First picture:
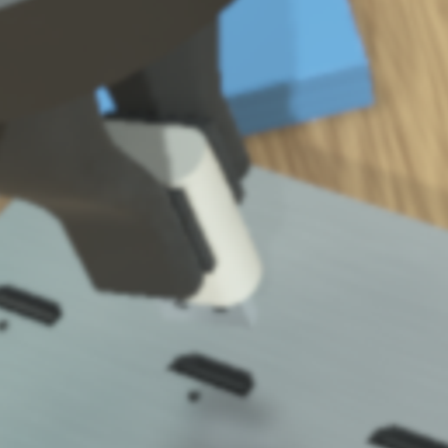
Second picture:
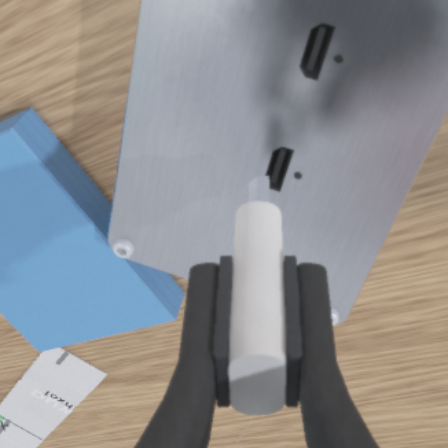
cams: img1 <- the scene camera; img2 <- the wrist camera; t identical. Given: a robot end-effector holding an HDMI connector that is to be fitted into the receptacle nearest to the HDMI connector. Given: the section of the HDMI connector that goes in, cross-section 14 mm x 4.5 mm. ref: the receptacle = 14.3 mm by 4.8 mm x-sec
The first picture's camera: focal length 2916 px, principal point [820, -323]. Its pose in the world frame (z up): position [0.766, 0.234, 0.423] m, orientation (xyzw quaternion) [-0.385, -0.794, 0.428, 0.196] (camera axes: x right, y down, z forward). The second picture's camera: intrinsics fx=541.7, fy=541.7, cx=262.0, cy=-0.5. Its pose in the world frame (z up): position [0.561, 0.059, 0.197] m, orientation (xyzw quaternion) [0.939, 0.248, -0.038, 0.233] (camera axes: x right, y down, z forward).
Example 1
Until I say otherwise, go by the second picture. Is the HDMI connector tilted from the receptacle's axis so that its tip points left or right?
left
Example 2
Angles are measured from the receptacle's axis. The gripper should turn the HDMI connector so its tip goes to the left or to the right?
So the tip goes to the right.
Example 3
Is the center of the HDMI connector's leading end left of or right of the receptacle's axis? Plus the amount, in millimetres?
left, 2.7 mm
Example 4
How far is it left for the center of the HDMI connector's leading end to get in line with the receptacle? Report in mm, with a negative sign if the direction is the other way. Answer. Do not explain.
-2.7
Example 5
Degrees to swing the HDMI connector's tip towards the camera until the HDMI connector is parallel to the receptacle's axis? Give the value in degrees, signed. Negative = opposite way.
-2
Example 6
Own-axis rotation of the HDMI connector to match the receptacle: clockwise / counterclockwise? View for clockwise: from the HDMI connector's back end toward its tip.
clockwise
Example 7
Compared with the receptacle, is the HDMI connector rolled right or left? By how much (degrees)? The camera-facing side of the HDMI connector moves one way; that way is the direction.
left, 13°
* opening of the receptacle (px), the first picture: [214, 372]
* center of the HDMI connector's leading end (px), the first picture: [213, 311]
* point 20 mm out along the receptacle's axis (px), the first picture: [195, 276]
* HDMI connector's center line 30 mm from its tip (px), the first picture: [157, 190]
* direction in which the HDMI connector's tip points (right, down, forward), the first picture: [0.12, 0.72, 0.69]
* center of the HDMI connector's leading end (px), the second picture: [258, 197]
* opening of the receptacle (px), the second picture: [277, 168]
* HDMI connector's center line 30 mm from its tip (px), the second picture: [257, 331]
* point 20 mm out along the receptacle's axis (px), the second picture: [262, 234]
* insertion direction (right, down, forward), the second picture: [0.19, -0.42, 0.89]
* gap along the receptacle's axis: 10.3 mm
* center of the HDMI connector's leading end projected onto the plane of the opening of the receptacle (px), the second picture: [266, 166]
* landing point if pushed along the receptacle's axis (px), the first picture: [222, 360]
